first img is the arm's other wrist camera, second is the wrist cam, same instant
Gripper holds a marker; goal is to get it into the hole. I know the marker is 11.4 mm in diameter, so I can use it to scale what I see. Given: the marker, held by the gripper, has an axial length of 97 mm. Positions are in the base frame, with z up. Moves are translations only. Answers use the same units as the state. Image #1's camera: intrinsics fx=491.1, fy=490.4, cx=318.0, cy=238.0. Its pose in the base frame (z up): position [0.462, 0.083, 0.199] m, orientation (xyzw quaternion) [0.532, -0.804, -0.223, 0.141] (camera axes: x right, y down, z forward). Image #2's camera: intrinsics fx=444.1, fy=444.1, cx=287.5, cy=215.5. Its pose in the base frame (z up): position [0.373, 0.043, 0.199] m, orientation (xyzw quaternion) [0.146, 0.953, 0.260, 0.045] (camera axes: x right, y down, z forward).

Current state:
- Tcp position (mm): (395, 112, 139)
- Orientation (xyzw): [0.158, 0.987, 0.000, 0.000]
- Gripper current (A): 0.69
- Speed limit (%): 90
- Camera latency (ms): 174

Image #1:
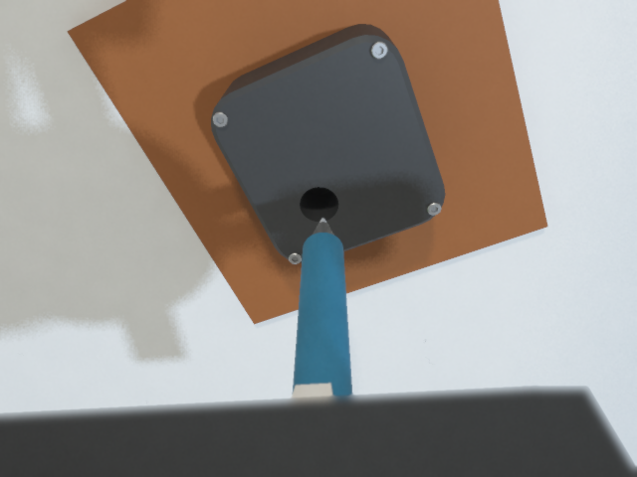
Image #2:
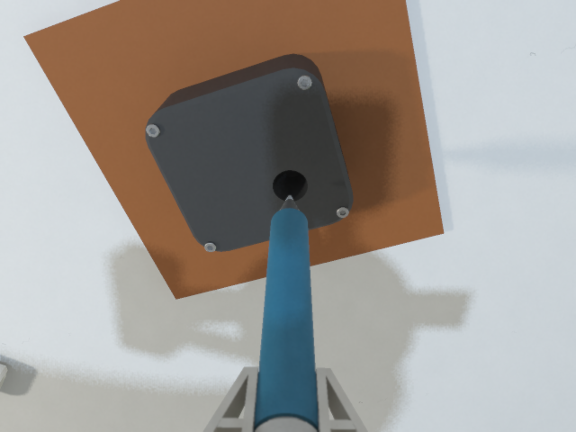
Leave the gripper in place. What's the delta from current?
(0, 0, 0)
